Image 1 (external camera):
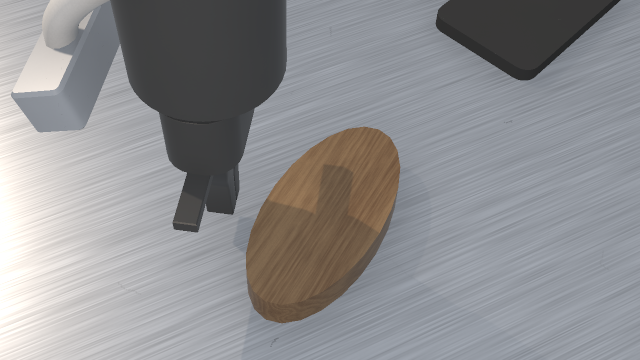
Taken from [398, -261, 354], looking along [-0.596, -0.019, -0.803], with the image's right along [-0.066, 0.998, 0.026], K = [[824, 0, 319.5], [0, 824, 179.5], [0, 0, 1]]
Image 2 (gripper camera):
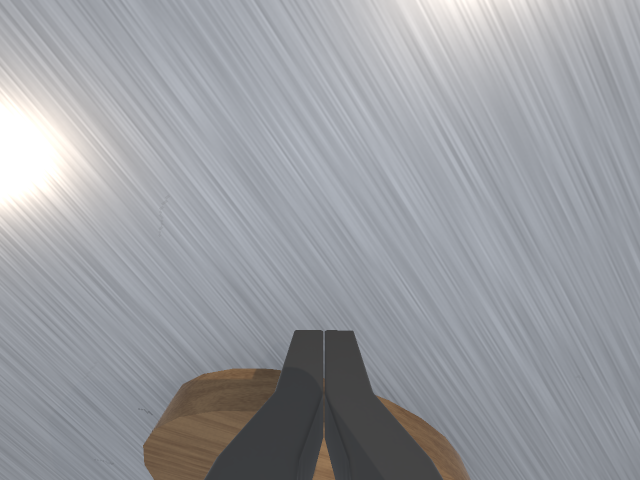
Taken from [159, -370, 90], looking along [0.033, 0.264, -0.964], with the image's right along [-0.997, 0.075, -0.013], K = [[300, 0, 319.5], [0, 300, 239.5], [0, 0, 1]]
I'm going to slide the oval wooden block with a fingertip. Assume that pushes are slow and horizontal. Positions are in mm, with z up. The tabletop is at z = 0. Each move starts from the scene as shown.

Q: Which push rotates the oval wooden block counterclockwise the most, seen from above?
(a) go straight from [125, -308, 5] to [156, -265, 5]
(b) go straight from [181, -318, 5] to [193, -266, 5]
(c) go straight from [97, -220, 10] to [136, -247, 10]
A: (b)

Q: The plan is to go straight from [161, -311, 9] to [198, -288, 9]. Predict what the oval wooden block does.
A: It slides, and turns counterclockwise by about 25° (seen from above).

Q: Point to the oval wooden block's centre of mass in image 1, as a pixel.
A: [325, 219]
